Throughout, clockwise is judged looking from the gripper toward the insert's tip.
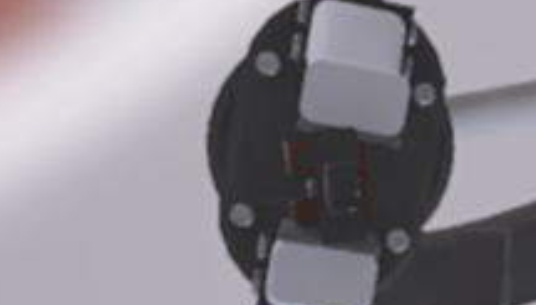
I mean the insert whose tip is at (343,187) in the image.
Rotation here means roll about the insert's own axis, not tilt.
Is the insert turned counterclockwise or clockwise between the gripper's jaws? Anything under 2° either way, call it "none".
Clockwise
